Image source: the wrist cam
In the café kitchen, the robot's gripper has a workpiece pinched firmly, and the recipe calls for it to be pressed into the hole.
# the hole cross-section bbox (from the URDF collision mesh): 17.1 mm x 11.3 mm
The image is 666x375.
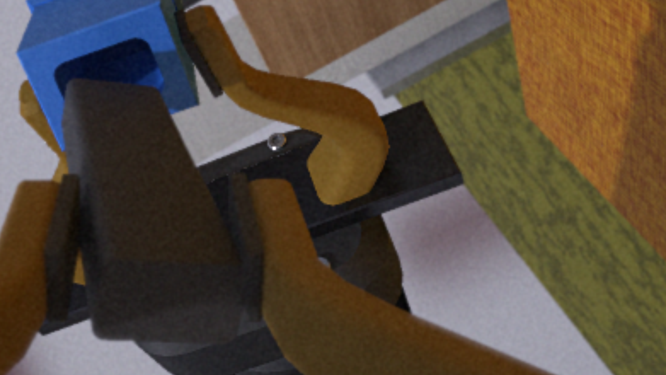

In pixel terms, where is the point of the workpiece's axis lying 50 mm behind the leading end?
(169, 295)
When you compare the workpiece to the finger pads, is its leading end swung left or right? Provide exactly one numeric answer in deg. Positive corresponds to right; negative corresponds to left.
-10
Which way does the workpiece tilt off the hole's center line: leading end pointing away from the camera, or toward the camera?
away
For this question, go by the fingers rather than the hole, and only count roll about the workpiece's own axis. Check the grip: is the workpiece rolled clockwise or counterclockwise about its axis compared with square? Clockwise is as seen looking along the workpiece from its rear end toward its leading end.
clockwise
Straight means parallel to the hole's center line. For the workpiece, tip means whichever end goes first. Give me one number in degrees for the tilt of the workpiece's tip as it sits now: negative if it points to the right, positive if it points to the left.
+9°
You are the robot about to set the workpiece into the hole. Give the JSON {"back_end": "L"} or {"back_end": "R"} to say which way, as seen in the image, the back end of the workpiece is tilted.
{"back_end": "R"}
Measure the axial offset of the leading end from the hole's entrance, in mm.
8 mm
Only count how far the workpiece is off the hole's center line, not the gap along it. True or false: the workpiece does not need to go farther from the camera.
True
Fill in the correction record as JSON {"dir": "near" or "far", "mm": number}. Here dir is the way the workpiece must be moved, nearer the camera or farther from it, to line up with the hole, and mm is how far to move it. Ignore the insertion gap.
{"dir": "near", "mm": 2}
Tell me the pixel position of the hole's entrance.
(109, 80)
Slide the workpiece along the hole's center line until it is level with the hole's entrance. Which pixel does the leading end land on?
(112, 89)
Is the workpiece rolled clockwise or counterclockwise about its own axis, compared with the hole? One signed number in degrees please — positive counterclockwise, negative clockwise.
-30
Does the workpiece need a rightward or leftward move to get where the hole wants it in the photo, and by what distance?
Leftward, 1 mm
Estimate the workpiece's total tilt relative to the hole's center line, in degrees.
9 deg
